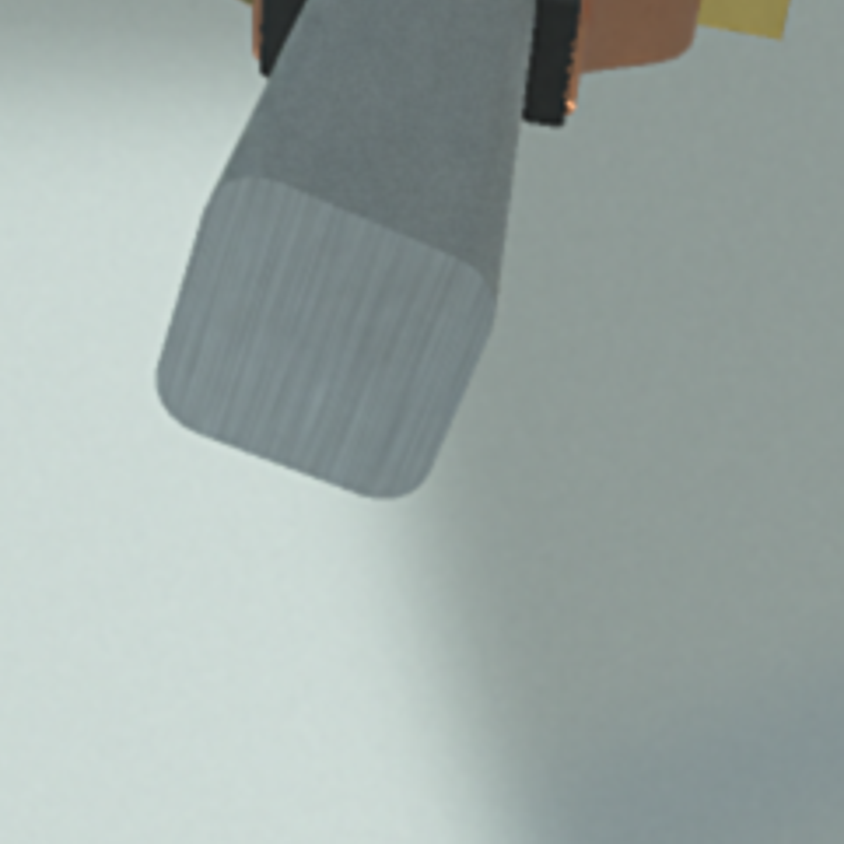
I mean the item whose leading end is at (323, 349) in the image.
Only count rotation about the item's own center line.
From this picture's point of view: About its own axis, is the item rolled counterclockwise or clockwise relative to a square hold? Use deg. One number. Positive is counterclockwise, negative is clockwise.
-15.1
